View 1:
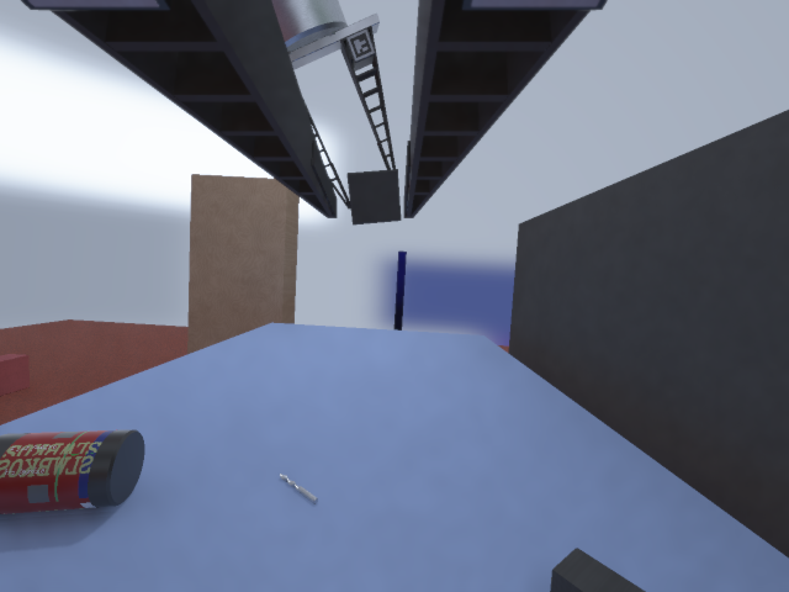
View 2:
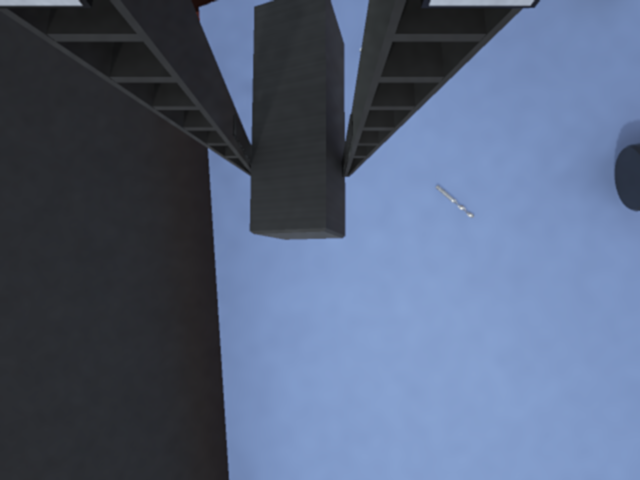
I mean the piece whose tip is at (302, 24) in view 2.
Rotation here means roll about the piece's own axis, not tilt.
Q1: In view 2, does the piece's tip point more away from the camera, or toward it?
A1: away

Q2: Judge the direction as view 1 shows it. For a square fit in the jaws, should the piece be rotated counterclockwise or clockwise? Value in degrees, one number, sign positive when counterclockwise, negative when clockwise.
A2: +18

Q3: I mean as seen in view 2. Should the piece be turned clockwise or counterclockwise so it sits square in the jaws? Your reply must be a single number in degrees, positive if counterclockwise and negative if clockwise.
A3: -18
